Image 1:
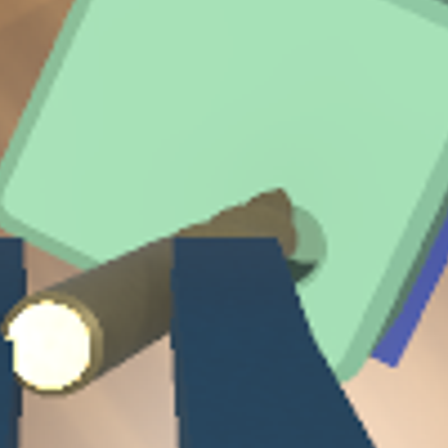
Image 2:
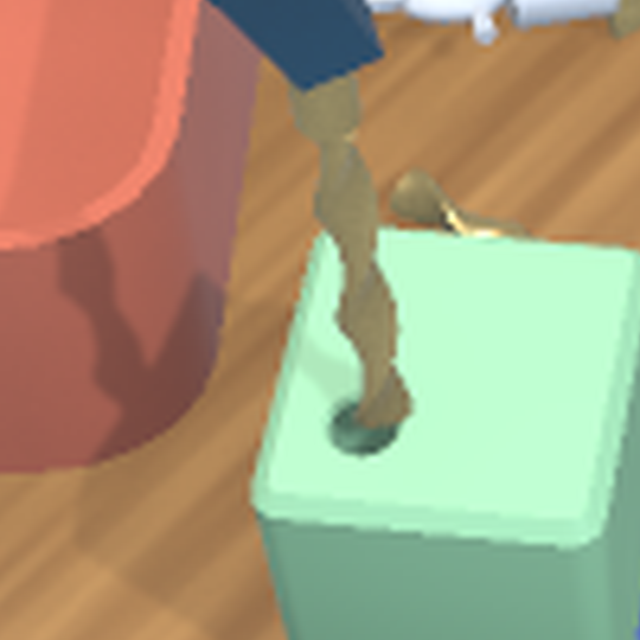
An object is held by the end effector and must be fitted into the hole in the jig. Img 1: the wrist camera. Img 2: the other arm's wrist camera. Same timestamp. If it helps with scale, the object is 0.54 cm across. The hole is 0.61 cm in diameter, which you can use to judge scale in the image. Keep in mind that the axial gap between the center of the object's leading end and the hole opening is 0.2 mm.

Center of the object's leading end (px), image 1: (278, 222)
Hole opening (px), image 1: (281, 248)
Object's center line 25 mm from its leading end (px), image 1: (213, 258)
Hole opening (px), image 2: (363, 424)
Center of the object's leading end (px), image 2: (384, 415)
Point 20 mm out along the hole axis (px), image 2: (334, 274)
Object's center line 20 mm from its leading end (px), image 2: (355, 260)
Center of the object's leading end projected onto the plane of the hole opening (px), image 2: (384, 416)
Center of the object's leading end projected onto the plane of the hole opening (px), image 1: (278, 222)
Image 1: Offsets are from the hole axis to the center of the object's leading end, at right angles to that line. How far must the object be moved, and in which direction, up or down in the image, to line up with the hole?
2.0 mm down
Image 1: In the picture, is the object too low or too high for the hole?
It's too high in the picture.
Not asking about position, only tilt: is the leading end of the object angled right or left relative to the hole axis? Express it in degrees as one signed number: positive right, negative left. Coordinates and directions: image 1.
1
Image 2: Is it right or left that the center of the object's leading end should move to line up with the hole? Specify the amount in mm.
2.0 mm left
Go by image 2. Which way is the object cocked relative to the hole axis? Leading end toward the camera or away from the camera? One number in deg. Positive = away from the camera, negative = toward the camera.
-1
